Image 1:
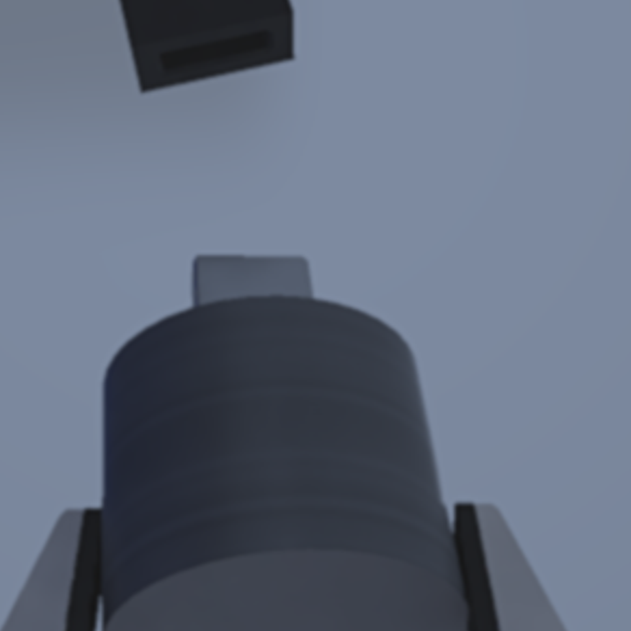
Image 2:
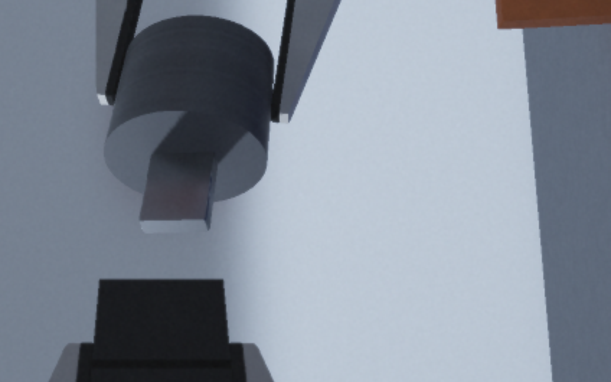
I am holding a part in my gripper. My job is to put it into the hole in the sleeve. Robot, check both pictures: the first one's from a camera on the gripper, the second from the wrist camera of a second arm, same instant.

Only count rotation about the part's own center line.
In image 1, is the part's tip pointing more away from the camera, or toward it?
away
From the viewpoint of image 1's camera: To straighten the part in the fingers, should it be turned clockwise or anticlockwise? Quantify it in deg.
7.7 degrees anticlockwise
